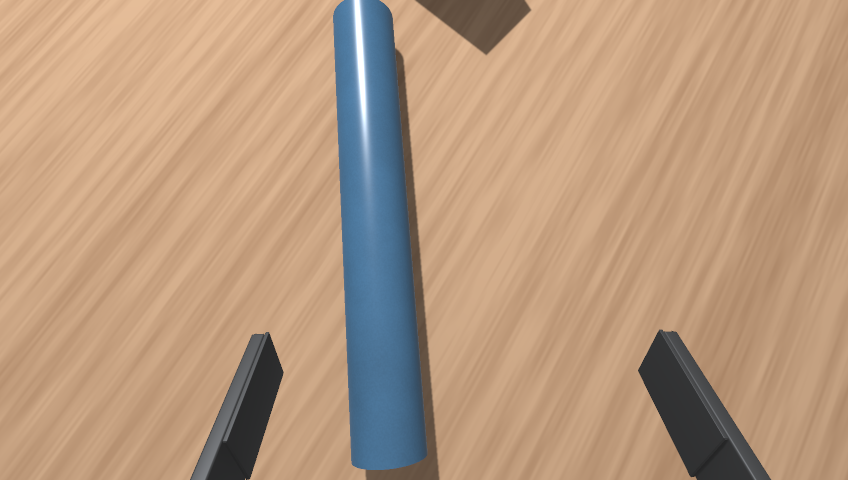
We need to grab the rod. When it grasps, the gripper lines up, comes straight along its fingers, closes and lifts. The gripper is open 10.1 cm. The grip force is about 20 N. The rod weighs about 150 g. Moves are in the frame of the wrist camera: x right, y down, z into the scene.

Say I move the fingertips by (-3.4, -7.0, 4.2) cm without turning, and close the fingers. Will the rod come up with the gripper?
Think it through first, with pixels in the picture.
Open fingertips: (227, 135) and (495, 133)
Their height above the table: 5.8 cm
Way in: clear.
Between the pads: nothing. They close 2.7 cm to the side of it.
Answer: No.

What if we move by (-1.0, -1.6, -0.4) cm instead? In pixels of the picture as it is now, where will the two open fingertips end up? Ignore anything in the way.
(234, 297) and (620, 294)

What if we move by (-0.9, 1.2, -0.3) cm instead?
(239, 399) and (618, 397)

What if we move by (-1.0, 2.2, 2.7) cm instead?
(275, 396) and (573, 394)

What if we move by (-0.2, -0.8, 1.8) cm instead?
(292, 310) and (610, 308)

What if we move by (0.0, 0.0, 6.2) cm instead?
(331, 312) and (567, 310)

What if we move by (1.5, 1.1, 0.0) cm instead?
(332, 392) and (703, 390)

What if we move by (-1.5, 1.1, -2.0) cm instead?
(178, 426) and (629, 423)

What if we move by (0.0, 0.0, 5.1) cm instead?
(323, 316) and (576, 315)
